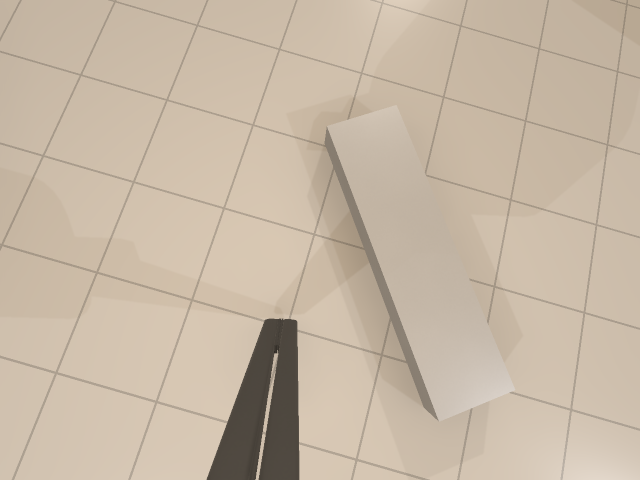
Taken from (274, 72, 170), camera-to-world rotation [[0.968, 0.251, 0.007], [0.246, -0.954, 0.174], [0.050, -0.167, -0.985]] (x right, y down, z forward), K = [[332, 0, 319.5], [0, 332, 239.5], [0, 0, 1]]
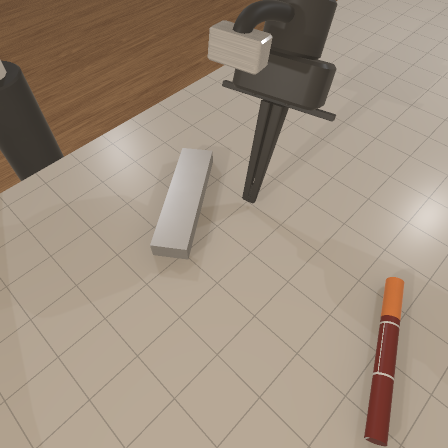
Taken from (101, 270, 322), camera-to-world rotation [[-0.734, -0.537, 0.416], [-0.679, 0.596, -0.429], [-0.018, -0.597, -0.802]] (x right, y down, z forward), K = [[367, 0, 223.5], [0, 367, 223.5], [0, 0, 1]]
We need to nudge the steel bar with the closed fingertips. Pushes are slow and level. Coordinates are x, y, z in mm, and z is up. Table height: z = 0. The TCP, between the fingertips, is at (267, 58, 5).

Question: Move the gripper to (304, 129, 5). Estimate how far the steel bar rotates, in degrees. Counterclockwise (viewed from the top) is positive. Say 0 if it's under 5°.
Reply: -19
